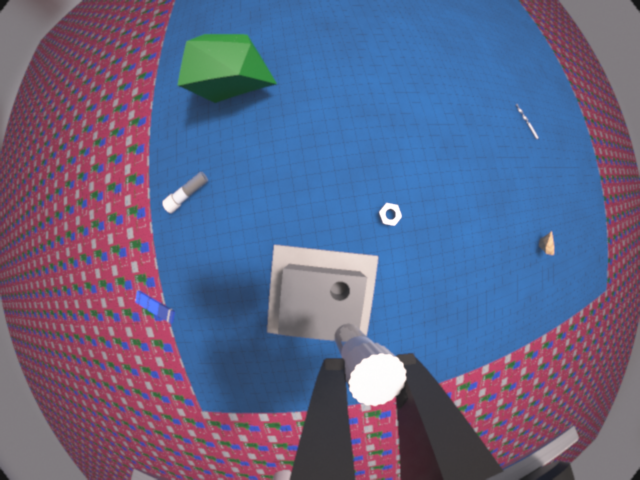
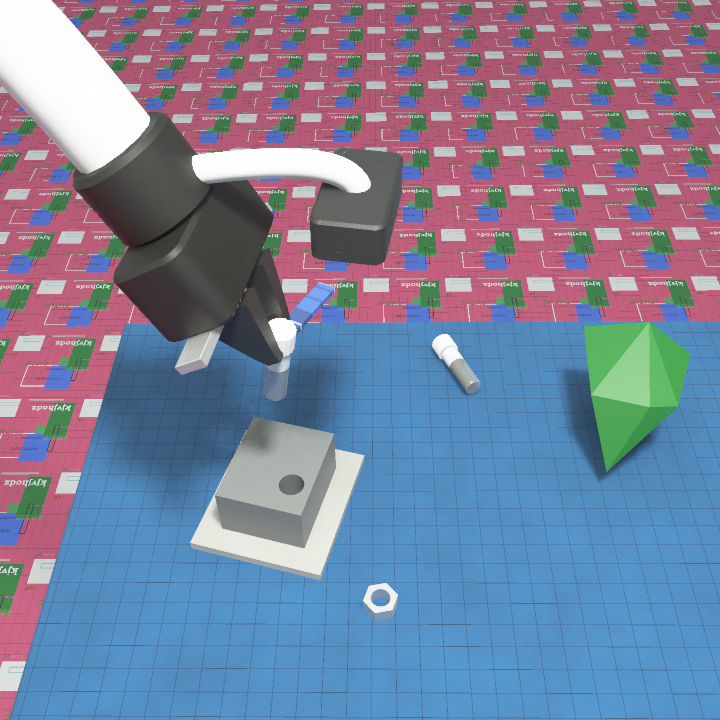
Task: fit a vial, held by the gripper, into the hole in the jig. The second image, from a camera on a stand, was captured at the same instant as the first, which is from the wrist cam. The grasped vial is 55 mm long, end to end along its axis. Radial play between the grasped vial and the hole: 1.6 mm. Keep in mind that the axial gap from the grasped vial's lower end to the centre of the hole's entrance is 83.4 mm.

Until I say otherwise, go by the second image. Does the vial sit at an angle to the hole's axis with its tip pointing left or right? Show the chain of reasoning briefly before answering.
Tip at (274, 392)
50 mm back along its center line: (280, 335)
If it were straight, that would be at (267, 330)
The difference has a component of 12.4 px right
At about 1.85 px/mm, that's 12.4 / 1.85 = 6.7 mm
Its rear end leans asin(6.7 / 50) = 8° that way, so its tip points left
Answer: Left
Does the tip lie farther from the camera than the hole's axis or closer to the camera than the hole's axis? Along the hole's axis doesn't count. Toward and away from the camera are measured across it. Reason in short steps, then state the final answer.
The second image: tip at (274, 392), hole at (291, 484)
The first image: tip at (347, 336), hole at (340, 291)
Let g be the gap along the axis, d the offset away from the second image's camera, and s the offset to the right in the second image
s ≈ -3.2 mm
In the second image it looks 54.0 mm out along the axis: 0.61 g + 0.79 d = 54.0
In the first image it looks -4.3 mm across the axis (right is positive): -1.0 d + 0.03 s = -4.3
Solving: g = 83.1 mm, d = 4.2 mm
Answer: Farther
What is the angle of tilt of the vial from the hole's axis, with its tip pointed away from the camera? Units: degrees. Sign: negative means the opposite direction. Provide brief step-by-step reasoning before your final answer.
If it were straight, the vial would be seen about 43° from end-on
It's seen about 38° from end-on
Its rear end leans 43 - 38 = 5° closer to the camera, so its tip points farther from the camera
Answer: 5
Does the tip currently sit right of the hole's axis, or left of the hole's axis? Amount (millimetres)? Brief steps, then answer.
Tip at (274, 392), hole at (291, 484)
Gap along the axis ≈ 83.4 mm
Pushed straight in, it lands at (285, 480)
Its miss has a component of 5.0 px left
Scale that way ≈ 1.55 px/mm
Offset = 5.0 / 1.55 = 3.2 mm
Answer: Left, 3.2 mm
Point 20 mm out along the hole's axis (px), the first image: (342, 297)
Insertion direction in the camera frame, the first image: [0.00, -0.01, 1.00]
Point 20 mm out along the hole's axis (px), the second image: (289, 465)
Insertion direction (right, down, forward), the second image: [0.02, 0.71, 0.71]
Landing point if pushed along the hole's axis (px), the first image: (336, 296)
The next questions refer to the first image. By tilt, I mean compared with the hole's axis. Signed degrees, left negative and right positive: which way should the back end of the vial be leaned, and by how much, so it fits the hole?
-3°
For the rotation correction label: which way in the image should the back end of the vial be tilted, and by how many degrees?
Left, 3°
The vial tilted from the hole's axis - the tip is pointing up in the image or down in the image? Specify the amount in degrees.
Down, 9 deg
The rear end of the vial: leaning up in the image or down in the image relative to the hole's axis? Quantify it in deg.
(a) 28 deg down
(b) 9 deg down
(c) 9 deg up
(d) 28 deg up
c
